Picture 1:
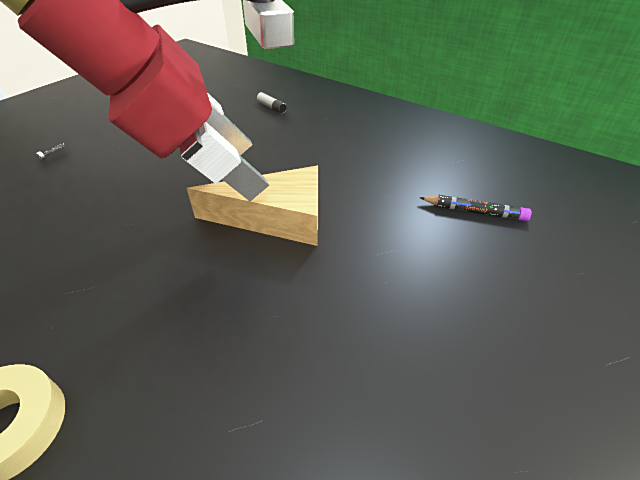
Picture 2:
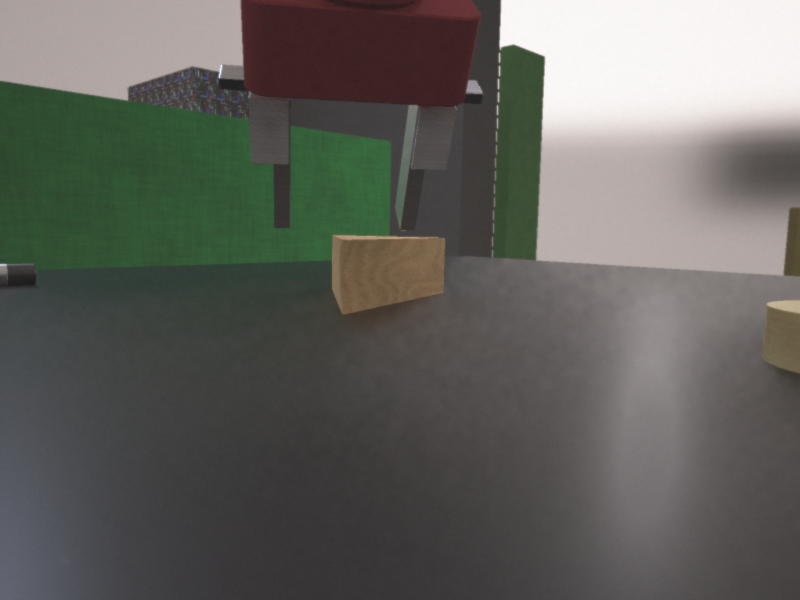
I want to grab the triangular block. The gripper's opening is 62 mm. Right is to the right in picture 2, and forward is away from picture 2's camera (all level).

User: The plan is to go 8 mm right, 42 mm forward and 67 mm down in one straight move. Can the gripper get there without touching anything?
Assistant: No.
